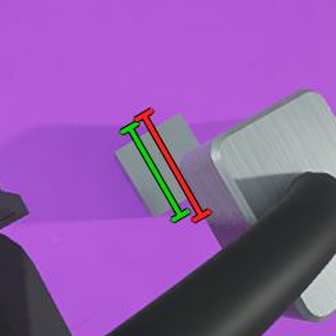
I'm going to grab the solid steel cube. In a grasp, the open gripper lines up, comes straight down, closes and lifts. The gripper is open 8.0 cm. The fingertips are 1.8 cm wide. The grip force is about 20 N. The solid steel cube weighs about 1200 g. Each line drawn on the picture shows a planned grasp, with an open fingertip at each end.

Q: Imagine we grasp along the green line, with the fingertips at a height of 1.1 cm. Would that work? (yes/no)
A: yes
